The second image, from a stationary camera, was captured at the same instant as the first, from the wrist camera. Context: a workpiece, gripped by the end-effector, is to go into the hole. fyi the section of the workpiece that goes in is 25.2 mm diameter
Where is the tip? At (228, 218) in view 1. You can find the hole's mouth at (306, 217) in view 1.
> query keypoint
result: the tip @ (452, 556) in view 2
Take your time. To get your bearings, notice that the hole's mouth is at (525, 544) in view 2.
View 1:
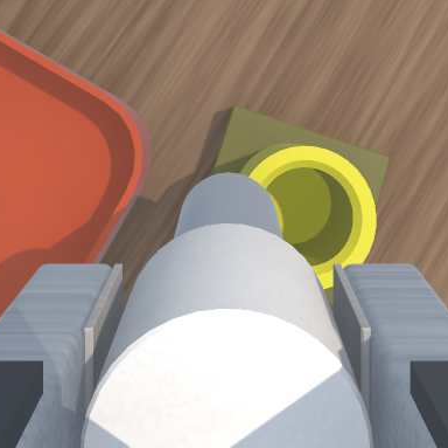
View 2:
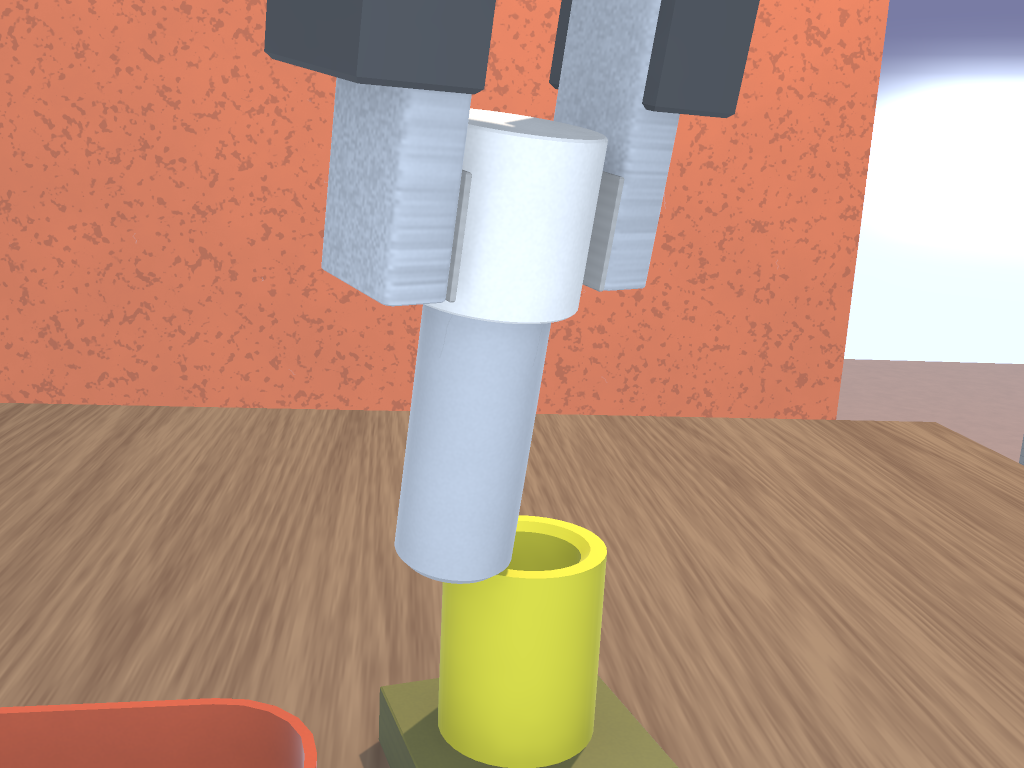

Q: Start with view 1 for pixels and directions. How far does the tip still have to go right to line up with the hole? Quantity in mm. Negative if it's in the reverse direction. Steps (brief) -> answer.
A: Tip at (228, 218), hole at (306, 217)
Gap along the axis ≈ 1.9 mm
Pushed straight in, it lands at (228, 218)
Its miss has a component of 78.1 px left
Scale that way ≈ 3.76 px/mm
Offset = 78.1 / 3.76 = 20.8 mm
Answer: 20.8
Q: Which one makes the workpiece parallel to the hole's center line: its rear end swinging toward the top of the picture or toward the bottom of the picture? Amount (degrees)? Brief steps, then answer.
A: Tip at (228, 218)
50 mm back along its center line: (228, 302)
If it were straight, that would be at (230, 255)
The difference has a component of 48.1 px toward the bottom of the picture
At about 5.77 px/mm, that's 48.1 / 5.77 = 8.3 mm
Its rear end leans asin(8.3 / 50) = 10° that way, so its tip points toward the top of the picture
Answer: 10 degrees up
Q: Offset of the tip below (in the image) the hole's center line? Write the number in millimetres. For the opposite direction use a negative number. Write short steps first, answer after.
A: Tip at (228, 218), hole at (306, 217)
Gap along the axis ≈ 1.9 mm
Pushed straight in, it lands at (228, 218)
Its miss has a component of 0.6 px toward the bottom of the picture
Scale that way ≈ 3.91 px/mm
Offset = 0.6 / 3.91 = 0.2 mm
Answer: 0.2
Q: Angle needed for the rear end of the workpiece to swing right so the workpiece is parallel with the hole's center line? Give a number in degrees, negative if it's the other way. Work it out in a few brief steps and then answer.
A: Tip at (228, 218)
50 mm back along its center line: (228, 302)
If it were straight, that would be at (230, 255)
The difference has a component of 2.8 px left
At about 5.46 px/mm, that's 2.8 / 5.46 = 0.5 mm
Its rear end leans asin(0.5 / 50) = 1° that way, so its tip points right
Answer: 1
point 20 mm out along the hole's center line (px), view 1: (317, 228)
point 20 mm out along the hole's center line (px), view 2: (530, 460)
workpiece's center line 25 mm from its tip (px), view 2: (467, 451)
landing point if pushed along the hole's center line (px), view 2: (452, 564)
